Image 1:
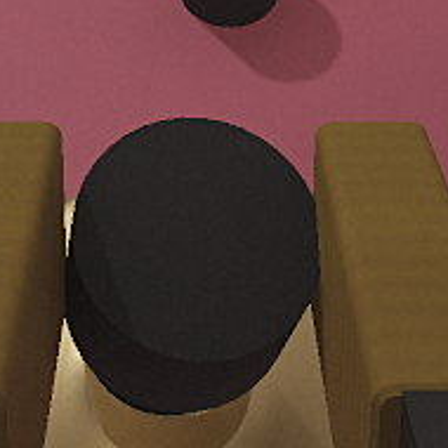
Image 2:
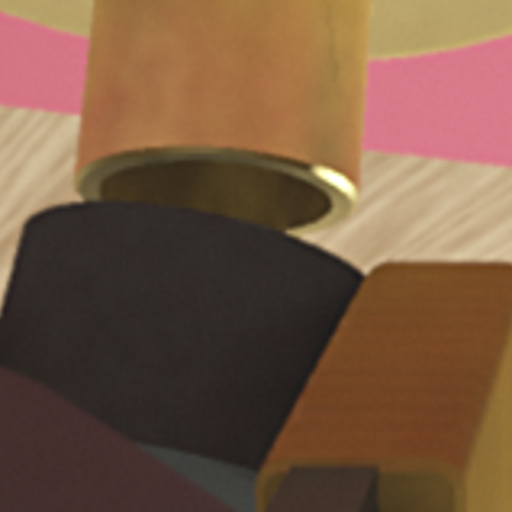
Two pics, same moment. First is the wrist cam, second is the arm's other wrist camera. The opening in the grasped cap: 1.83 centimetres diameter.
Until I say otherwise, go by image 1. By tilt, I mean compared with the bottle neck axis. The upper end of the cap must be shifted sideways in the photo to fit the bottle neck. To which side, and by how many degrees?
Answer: Left, 8°

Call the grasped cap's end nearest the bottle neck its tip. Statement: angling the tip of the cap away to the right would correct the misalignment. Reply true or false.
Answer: true

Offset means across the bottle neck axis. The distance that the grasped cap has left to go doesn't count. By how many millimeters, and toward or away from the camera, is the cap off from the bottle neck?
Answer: 1.8 mm away from the camera.

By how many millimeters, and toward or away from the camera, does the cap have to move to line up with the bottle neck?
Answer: 1.8 mm toward the camera.

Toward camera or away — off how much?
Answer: 1.8 mm away from the camera.

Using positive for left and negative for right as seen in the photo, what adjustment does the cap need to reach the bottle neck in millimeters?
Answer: +1.0 mm
